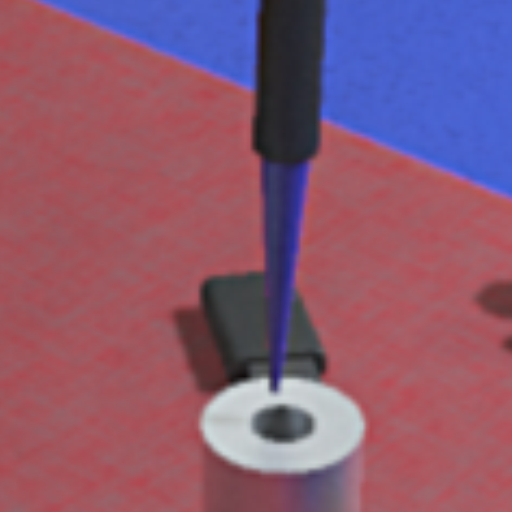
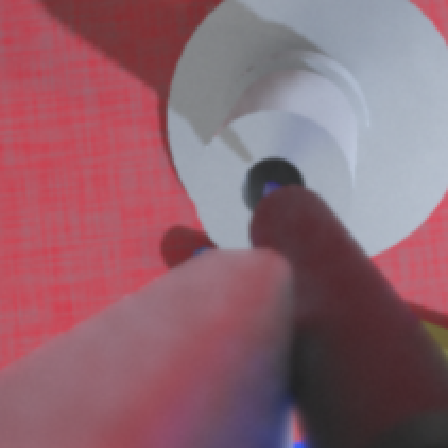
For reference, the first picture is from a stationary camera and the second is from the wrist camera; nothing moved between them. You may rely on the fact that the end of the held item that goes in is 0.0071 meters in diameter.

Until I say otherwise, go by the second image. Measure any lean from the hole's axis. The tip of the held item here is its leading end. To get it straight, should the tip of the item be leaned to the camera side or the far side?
Lean it 10° to the camera side.
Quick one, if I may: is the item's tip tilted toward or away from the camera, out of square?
Away
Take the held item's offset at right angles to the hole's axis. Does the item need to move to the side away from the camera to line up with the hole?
Yes
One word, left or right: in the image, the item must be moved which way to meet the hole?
right
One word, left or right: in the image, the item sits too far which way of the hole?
left
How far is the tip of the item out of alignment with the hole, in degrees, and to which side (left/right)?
6 degrees, left
